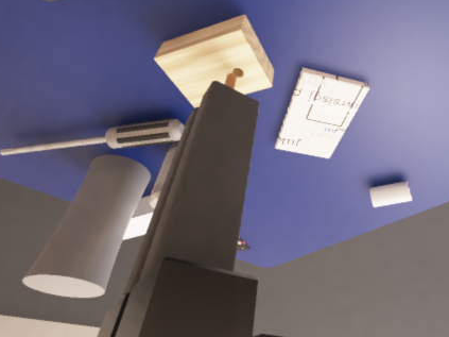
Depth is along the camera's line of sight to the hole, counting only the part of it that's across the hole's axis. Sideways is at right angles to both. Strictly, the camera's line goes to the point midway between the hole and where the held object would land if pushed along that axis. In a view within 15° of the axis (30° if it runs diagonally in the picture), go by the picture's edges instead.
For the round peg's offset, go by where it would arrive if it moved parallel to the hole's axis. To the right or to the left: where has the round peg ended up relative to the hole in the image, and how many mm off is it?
To the left, 2.1 mm
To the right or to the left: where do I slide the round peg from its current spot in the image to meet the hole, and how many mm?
To the right, 2.1 mm
